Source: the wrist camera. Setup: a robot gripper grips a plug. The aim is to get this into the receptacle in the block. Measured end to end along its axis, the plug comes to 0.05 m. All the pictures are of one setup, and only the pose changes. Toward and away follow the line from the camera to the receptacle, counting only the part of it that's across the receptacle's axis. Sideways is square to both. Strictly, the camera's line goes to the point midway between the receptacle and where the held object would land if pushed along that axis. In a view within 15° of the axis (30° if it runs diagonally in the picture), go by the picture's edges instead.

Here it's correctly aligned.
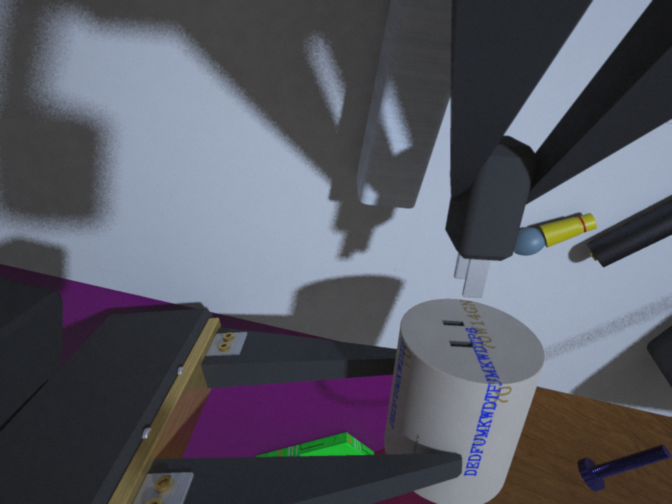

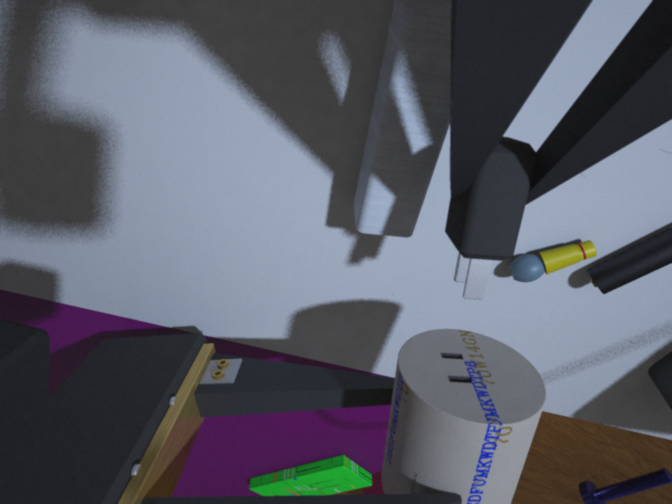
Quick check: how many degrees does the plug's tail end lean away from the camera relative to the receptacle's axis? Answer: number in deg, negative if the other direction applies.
2.2

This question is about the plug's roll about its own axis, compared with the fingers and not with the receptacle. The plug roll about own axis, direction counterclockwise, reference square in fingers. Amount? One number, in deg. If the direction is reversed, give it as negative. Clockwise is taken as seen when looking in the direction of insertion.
0.0

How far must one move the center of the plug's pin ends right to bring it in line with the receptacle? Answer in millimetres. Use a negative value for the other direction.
1.6

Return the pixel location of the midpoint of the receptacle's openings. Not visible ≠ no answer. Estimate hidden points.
[455, 367]

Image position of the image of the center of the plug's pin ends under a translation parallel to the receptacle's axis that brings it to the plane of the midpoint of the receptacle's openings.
[453, 357]

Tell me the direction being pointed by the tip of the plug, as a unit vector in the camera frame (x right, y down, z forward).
[-0.06, 0.93, 0.37]

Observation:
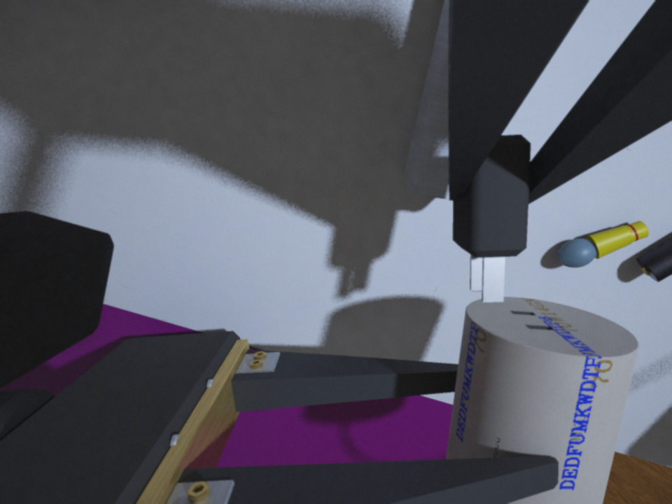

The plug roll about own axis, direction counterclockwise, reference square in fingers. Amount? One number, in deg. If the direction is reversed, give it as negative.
-0.1

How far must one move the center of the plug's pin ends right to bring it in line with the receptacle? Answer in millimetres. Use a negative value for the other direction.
14.6

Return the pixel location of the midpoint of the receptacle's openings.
[530, 319]

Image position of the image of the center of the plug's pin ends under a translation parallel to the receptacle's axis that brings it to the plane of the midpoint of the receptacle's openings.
[482, 317]

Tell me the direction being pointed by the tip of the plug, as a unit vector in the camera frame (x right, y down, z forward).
[0.05, 0.98, 0.19]

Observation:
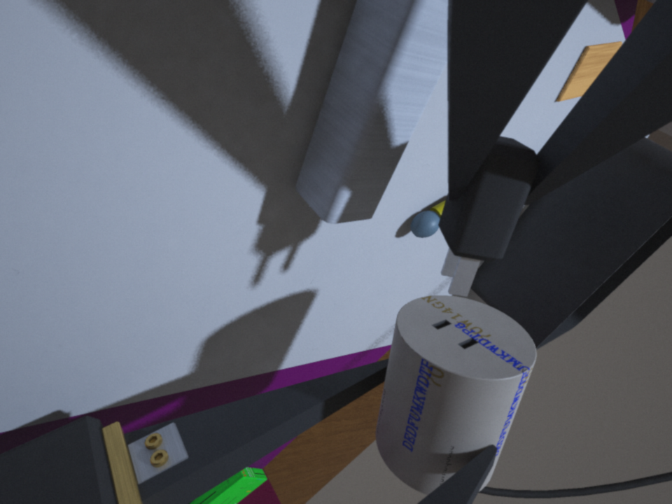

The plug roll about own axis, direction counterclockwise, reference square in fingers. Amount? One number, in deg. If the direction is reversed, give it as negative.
-0.1

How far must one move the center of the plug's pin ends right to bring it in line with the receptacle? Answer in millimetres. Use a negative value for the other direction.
4.6

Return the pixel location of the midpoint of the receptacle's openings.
[454, 333]

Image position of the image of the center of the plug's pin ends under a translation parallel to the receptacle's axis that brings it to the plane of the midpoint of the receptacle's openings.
[441, 331]

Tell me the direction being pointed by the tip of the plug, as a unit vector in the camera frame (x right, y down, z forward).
[-0.17, 0.88, 0.44]

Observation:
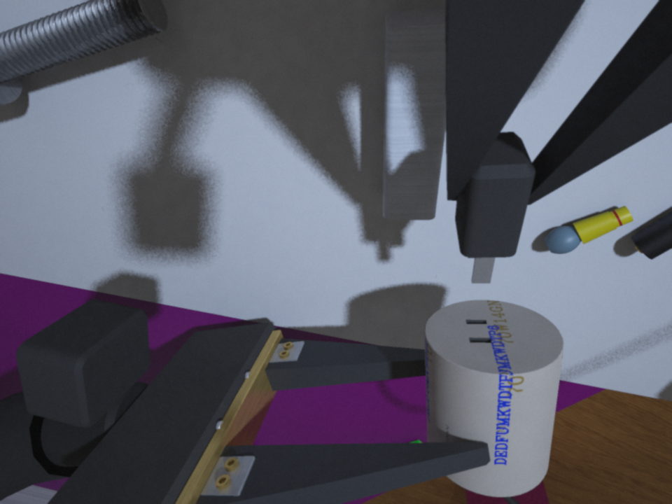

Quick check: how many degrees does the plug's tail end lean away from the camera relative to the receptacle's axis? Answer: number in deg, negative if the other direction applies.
-20.1

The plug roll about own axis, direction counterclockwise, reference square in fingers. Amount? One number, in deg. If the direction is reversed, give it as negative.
-3.2

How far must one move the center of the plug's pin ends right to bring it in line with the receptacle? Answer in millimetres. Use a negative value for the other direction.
0.7

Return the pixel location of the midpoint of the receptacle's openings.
[478, 330]

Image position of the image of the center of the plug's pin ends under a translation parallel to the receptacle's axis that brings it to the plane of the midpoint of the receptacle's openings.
[476, 332]

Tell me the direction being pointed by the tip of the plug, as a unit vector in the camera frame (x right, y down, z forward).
[0.12, 0.72, 0.68]

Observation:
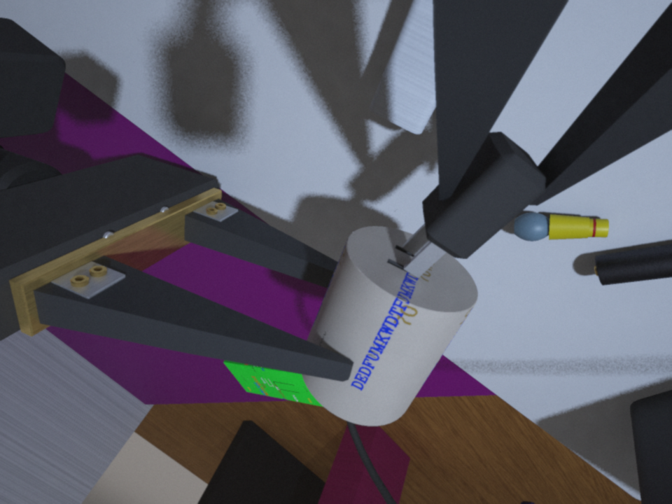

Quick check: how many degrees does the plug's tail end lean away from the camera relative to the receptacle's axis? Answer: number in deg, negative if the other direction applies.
-0.3

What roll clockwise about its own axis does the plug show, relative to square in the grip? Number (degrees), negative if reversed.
3.6

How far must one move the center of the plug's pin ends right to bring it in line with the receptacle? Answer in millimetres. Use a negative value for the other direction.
-3.0

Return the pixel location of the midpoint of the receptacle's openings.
[401, 257]

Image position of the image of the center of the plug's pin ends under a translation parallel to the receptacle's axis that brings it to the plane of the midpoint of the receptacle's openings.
[407, 265]

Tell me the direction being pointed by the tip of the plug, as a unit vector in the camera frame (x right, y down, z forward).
[-0.56, 0.64, 0.53]

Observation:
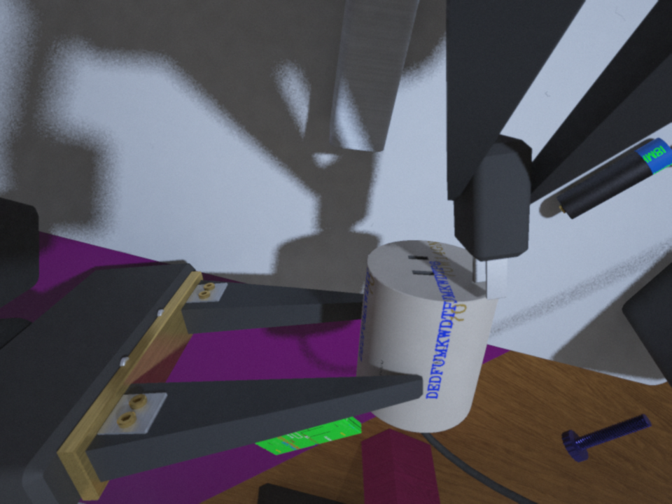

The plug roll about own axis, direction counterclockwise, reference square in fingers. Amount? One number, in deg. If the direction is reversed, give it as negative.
3.6

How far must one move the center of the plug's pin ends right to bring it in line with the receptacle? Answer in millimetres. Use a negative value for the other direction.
-24.9

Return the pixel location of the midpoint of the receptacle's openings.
[420, 265]

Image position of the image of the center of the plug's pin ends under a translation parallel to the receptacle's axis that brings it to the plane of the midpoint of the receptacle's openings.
[488, 293]

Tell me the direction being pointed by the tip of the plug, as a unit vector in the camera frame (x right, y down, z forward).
[0.13, 0.92, 0.37]

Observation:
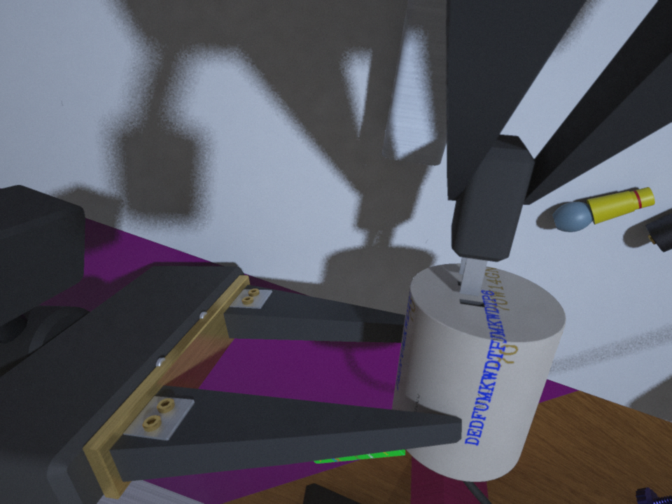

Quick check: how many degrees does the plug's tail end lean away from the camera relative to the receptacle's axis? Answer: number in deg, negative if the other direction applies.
-3.9

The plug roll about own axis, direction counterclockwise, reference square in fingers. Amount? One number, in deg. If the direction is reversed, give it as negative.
-11.3

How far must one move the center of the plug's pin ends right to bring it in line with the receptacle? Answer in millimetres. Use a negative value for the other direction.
1.4

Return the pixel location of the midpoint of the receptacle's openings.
[470, 293]

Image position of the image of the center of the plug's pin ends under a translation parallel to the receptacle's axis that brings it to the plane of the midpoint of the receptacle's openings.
[467, 288]

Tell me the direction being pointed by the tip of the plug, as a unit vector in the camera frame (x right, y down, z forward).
[-0.03, 0.87, 0.49]
